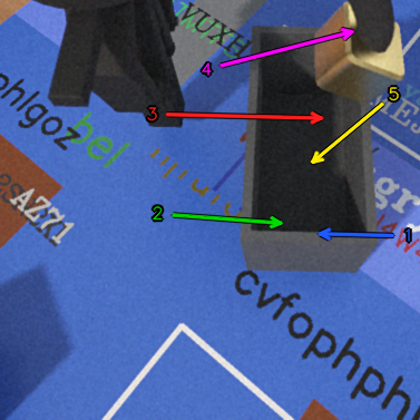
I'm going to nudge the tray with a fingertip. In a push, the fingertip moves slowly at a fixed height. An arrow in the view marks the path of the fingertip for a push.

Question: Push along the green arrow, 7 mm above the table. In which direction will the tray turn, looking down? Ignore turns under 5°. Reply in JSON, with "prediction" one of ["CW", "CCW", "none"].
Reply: {"prediction": "CCW"}
